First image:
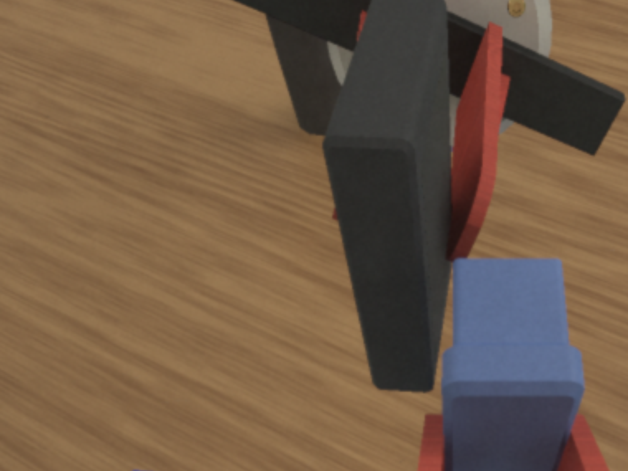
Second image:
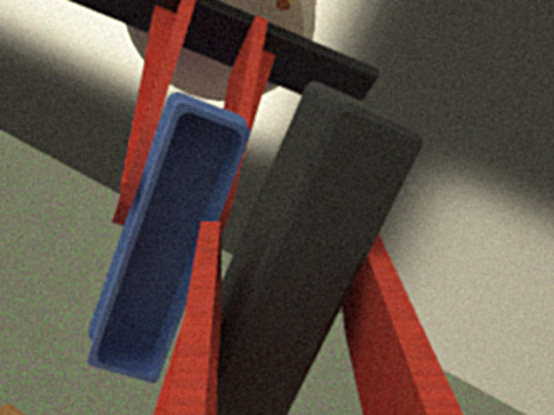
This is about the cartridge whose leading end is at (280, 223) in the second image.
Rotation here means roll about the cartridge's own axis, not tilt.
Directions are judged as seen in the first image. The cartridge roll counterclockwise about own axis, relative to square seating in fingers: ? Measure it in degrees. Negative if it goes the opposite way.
22
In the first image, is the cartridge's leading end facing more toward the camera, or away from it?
toward
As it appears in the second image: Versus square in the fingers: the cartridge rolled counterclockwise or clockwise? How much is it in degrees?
clockwise, 22°
